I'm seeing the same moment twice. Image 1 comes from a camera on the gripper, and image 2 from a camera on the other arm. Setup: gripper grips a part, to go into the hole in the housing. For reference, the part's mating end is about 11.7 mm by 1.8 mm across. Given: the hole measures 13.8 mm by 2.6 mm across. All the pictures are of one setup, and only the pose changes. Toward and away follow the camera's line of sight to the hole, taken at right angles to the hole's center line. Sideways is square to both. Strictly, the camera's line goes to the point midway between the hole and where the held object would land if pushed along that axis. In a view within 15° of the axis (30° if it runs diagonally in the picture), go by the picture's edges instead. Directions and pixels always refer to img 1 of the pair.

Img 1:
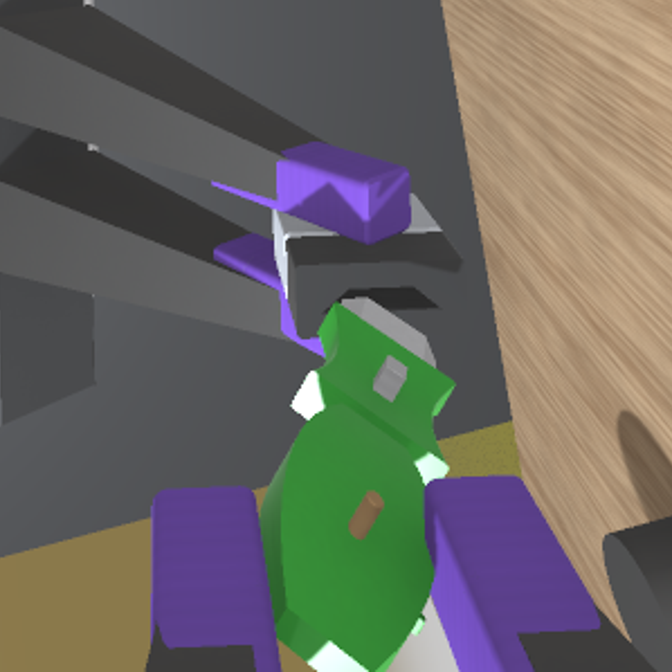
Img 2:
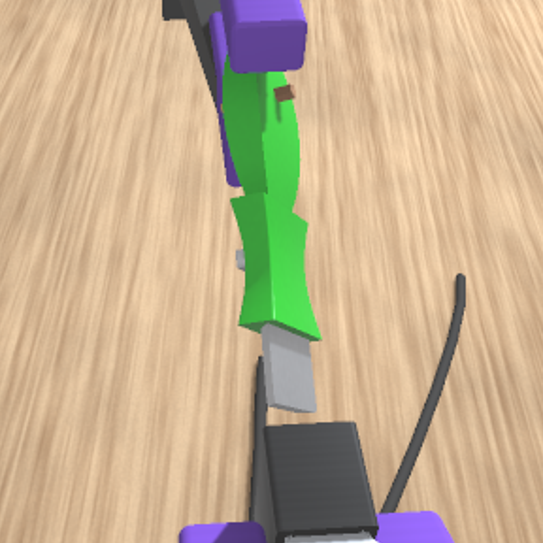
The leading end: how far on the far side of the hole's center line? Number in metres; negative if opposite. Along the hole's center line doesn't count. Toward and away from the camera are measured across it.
-0.0003
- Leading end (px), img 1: (392, 322)
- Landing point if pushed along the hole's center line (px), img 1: (380, 297)
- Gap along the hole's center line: 0.0062 m

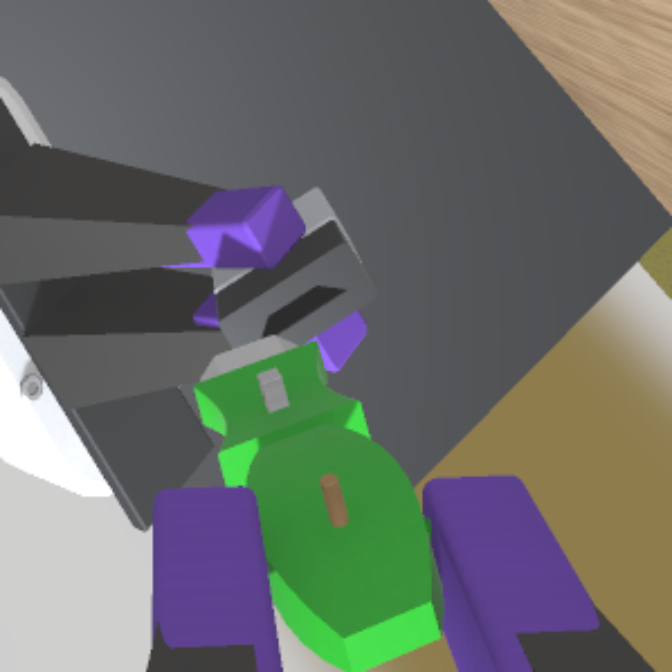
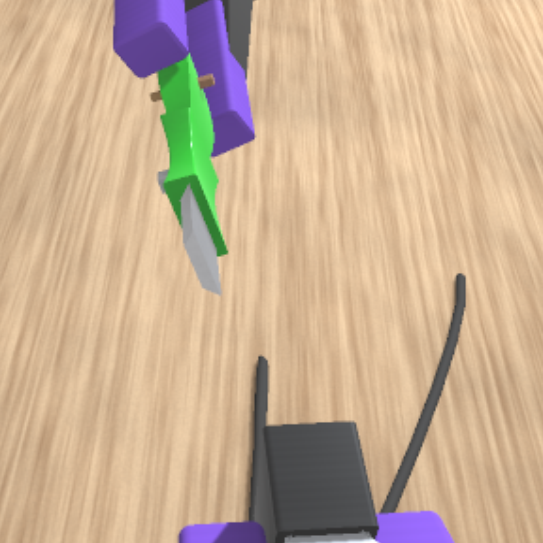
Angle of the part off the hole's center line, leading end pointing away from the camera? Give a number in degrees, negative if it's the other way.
3
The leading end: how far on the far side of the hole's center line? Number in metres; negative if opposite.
-0.0066
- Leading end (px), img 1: (246, 352)
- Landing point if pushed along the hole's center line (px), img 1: (232, 275)
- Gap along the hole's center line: 0.0206 m
